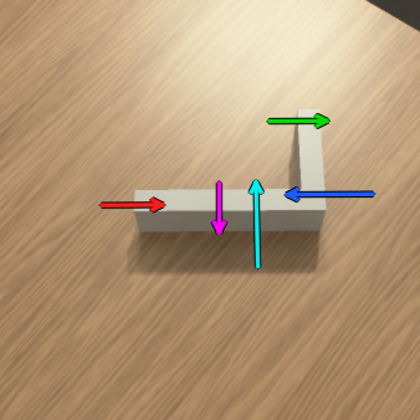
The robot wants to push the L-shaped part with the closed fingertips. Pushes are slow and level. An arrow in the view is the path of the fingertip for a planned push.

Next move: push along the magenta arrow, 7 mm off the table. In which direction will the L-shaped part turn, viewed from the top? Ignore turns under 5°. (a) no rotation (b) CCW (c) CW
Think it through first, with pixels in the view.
The push goes from [219, 183] to [219, 232].
In the view, it goes mostly down.
The center of mass is at [256, 193]. Projected to the push's height, it's at [255, 199].
The push's line passes left of the center of mass.
Pushing down, left of the center of mass, turns it counterclockwise.
Answer: b
